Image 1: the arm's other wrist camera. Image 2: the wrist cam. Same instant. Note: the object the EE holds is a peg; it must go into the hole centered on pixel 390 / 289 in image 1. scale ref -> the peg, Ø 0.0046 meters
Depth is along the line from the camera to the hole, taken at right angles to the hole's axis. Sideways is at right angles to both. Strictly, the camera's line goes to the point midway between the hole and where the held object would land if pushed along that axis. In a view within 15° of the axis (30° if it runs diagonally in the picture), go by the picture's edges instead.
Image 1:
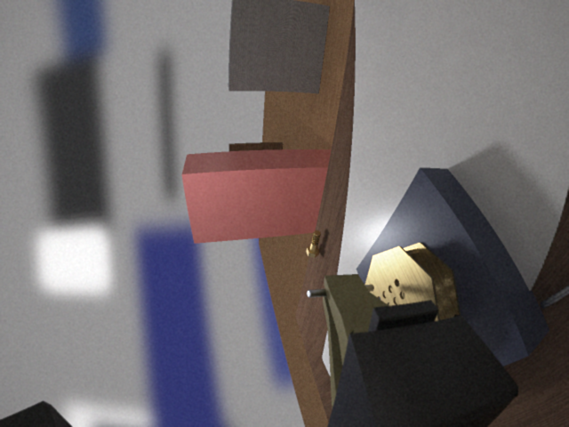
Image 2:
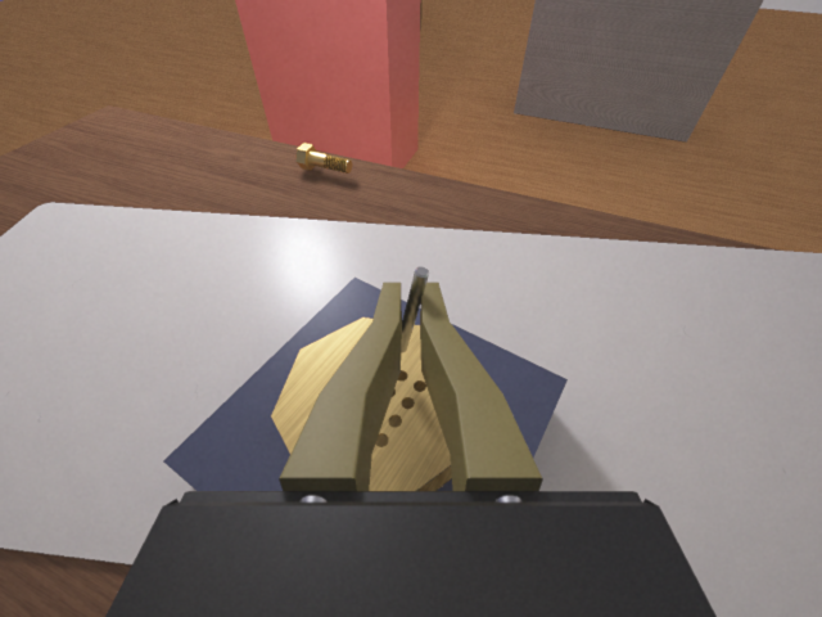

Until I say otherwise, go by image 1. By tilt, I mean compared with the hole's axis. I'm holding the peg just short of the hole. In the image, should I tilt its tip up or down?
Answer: Up
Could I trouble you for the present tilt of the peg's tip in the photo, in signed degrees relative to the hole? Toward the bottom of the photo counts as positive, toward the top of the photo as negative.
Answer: +4.9°
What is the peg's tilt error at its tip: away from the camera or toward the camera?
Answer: The tip is off by 8.4° away from the camera.
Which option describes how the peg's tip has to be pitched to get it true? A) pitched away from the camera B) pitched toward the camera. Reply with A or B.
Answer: B
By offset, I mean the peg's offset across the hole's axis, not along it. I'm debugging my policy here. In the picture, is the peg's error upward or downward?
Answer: Upward
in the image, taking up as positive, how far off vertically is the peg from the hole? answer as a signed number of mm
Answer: +3.8 mm
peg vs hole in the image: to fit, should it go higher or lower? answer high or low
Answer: low
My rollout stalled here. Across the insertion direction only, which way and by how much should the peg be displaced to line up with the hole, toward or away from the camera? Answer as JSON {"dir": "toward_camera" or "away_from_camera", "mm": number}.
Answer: {"dir": "toward_camera", "mm": 4.9}
